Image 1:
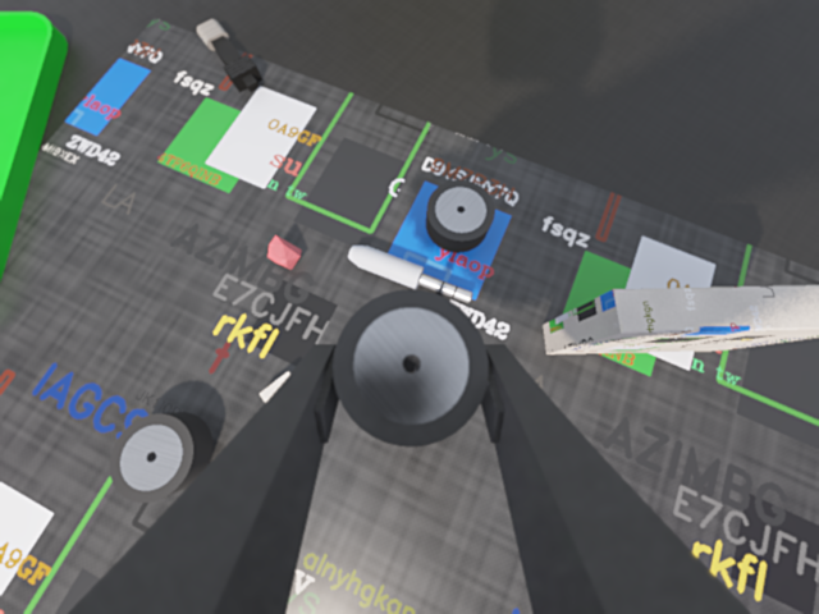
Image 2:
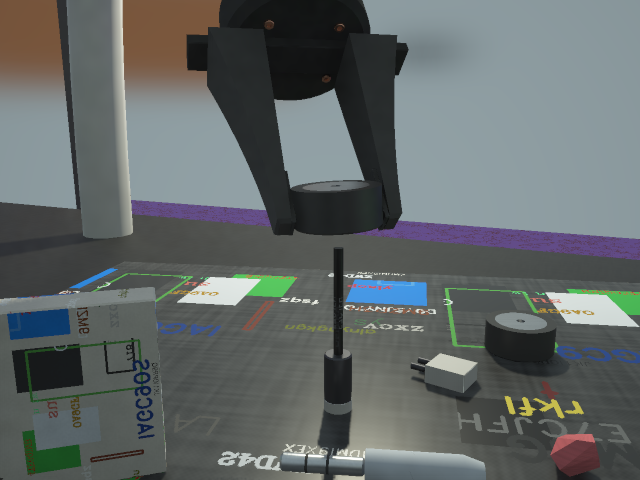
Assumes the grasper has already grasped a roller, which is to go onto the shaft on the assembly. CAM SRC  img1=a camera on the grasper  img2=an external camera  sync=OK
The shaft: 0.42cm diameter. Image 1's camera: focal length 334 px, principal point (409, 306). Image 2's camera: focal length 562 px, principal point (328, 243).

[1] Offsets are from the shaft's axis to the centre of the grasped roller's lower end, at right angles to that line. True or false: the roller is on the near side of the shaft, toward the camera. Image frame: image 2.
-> False
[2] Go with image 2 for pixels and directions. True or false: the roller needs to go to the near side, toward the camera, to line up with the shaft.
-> True
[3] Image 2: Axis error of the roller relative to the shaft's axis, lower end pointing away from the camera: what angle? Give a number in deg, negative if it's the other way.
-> 1
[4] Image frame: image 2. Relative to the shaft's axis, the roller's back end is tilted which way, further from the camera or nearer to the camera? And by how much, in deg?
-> Nearer, 1°
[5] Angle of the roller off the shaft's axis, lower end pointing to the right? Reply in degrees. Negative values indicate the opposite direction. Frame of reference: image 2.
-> 3
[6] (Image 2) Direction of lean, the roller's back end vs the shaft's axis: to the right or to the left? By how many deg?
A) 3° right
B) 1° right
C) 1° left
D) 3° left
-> D
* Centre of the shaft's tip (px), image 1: (408, 366)
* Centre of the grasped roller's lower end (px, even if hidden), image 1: (408, 368)
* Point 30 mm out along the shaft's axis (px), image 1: (408, 355)
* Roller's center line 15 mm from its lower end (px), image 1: (411, 364)
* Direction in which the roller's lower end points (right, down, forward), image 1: [-0.06, 0.25, 0.97]
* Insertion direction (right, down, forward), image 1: [0.00, 0.25, 0.97]
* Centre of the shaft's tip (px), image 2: (338, 247)
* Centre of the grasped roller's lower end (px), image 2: (338, 225)
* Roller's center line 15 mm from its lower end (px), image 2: (336, 189)
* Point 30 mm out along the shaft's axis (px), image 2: (338, 175)
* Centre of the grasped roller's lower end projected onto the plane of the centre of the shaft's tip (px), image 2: (338, 247)
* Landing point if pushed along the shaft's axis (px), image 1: (408, 370)
